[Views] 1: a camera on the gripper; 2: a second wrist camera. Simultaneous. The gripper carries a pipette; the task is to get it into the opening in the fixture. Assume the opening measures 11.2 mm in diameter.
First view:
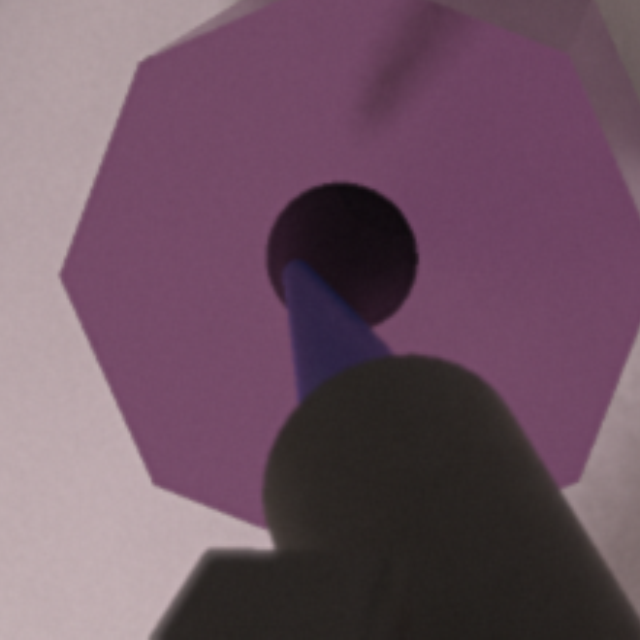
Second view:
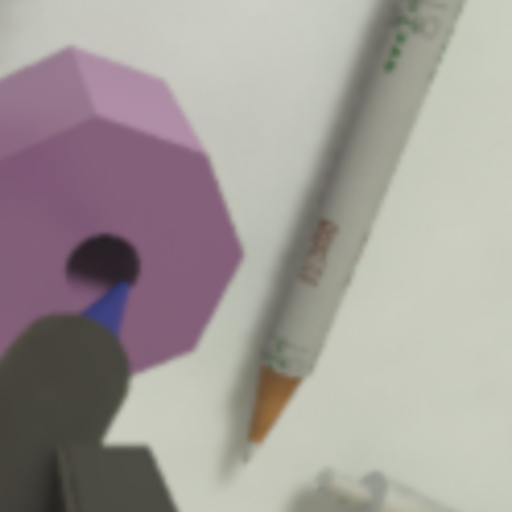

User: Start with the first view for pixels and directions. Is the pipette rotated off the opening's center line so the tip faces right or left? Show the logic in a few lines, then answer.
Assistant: Tip at (297, 273)
30 mm back along its center line: (380, 449)
If it were straight, that would be at (208, 393)
The difference has a component of 165.9 px right
At about 17.21 px/mm, that's 165.9 / 17.21 = 9.6 mm
Its back end leans asin(9.6 / 30) = 19° that way, so its tip points left
Final answer: left
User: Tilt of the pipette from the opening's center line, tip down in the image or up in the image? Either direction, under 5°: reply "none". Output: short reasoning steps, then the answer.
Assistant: Tip at (297, 273)
30 mm back along its center line: (380, 449)
If it were straight, that would be at (208, 393)
The difference has a component of 62.8 px down in the image
At about 17.08 px/mm, that's 62.8 / 17.08 = 3.7 mm
Its back end leans asin(3.7 / 30) = 7° that way, so its tip points up in the image
Final answer: up
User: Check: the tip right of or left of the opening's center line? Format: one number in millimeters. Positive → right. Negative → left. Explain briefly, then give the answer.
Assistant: Tip at (297, 273), opening at (342, 258)
Gap along the axis ≈ 6.3 mm
Pushed straight in, it lands at (311, 253)
Its miss has a component of 30.3 px left
Scale that way ≈ 13.7 px/mm
Offset = 30.3 / 13.7 = 2.2 mm
Final answer: -2.2
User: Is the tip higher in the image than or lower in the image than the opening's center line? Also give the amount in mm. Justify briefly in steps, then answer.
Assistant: Tip at (297, 273), opening at (342, 258)
Gap along the axis ≈ 6.3 mm
Pushed straight in, it lands at (311, 253)
Its miss has a component of 4.3 px up in the image
Scale that way ≈ 13.64 px/mm
Offset = 4.3 / 13.64 = 0.3 mm
Final answer: 0.3 mm higher
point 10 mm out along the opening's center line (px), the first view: (320, 290)
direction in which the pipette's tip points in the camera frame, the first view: [-0.27, -0.18, 0.95]
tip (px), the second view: (123, 288)
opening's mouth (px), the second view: (102, 269)
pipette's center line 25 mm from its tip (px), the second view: (85, 346)
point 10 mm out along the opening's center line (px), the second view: (111, 298)
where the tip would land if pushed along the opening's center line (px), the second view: (117, 270)
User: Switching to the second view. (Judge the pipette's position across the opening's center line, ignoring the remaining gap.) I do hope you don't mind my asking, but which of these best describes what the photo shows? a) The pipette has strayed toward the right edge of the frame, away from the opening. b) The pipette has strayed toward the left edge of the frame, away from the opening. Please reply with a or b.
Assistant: a
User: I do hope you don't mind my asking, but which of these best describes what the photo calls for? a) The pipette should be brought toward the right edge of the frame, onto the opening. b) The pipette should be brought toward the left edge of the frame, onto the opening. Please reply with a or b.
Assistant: b
